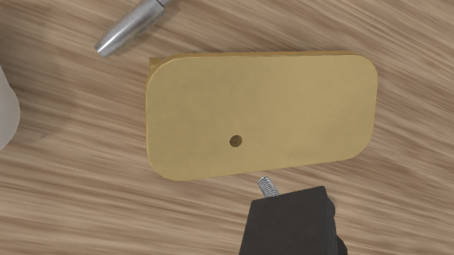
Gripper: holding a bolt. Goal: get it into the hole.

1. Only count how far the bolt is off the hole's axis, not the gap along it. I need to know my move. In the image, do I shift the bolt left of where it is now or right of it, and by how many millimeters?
Left of it, 3 mm
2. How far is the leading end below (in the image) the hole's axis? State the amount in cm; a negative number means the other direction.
0.4
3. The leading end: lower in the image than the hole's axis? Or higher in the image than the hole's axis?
Lower
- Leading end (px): (263, 181)
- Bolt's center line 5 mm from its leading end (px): (269, 191)
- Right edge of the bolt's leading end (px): (270, 180)
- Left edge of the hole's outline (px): (229, 142)
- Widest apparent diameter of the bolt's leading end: 14 px
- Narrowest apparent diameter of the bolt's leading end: 11 px
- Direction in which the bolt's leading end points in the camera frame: [-0.39, -0.28, 0.88]
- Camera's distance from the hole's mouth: 14.1 cm
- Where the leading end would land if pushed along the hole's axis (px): (244, 152)
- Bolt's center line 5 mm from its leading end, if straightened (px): (269, 190)
